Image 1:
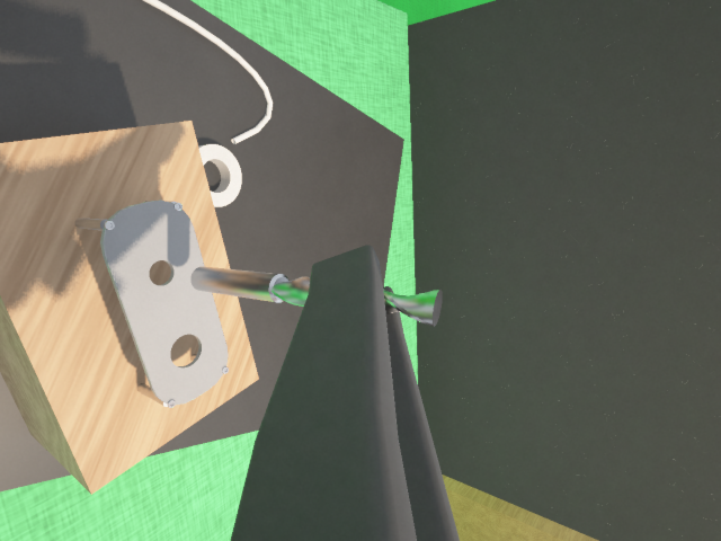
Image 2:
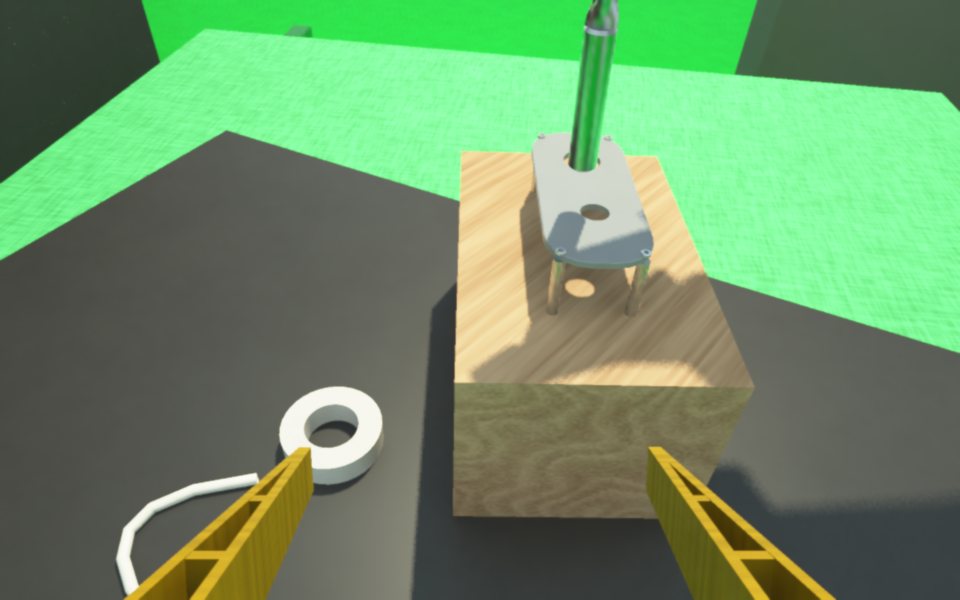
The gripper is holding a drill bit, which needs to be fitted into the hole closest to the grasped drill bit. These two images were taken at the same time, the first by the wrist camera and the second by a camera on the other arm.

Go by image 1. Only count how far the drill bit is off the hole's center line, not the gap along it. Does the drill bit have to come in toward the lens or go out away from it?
in

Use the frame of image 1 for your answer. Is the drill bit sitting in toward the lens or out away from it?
out

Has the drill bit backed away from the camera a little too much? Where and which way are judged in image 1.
Yes

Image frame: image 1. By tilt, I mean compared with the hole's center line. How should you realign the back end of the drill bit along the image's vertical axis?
Tilt it down
